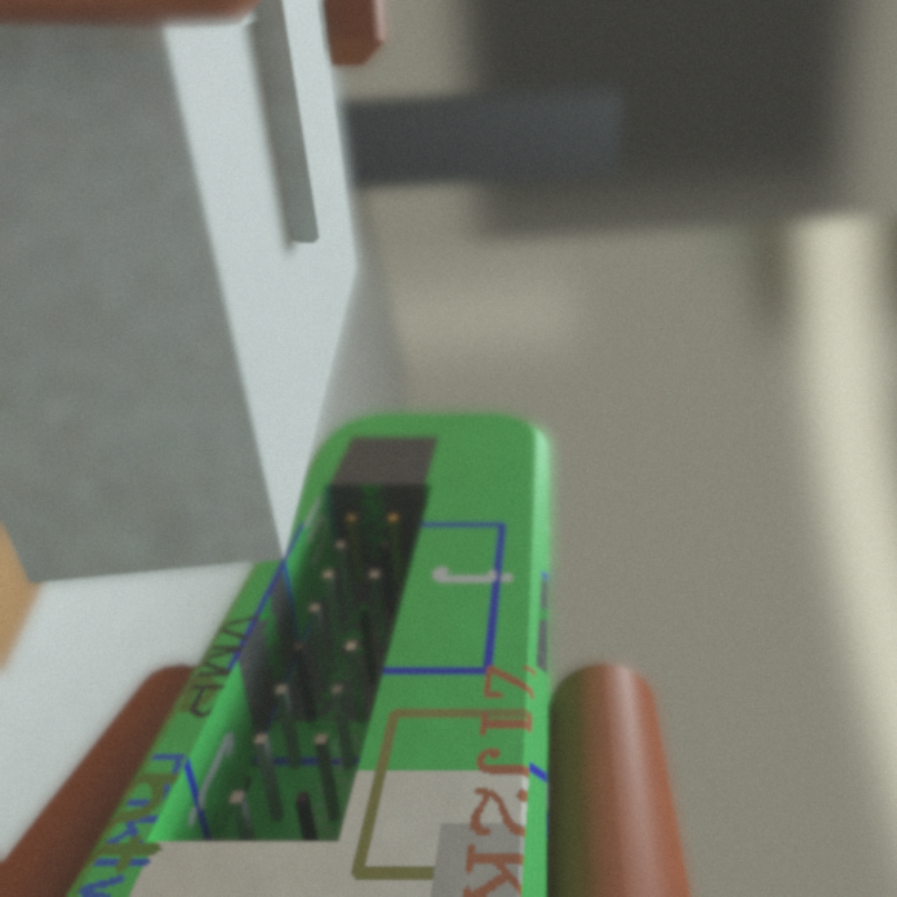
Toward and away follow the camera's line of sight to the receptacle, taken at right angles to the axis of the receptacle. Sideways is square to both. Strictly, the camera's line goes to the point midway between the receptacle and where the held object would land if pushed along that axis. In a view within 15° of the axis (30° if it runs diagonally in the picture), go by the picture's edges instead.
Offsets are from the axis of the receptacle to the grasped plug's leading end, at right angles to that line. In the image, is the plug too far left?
Yes

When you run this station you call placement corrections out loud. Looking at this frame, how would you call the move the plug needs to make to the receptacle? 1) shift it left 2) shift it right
2

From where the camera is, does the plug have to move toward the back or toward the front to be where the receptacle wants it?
back

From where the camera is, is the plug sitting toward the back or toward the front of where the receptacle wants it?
front

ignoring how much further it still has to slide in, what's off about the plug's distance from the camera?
it's too close

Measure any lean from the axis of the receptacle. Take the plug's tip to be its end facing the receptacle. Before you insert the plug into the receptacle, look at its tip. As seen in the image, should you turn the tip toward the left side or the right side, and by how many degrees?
The left side, 2 degrees

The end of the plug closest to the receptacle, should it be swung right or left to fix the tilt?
It should be swung left.

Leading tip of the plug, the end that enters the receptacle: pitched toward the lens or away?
Away

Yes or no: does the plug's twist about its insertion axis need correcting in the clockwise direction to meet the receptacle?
Yes

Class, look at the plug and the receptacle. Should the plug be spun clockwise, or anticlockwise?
clockwise

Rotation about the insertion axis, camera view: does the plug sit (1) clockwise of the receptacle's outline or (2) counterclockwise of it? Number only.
2
